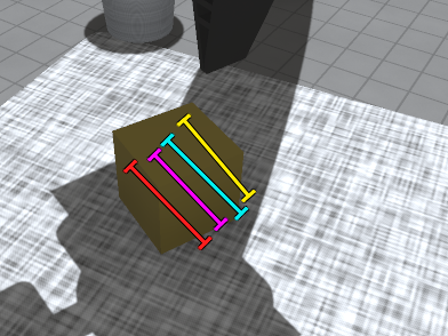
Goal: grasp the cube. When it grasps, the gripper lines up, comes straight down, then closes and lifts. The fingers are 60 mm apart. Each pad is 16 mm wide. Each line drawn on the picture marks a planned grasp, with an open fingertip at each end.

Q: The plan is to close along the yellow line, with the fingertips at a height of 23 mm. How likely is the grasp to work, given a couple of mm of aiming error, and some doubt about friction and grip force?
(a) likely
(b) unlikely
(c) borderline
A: a
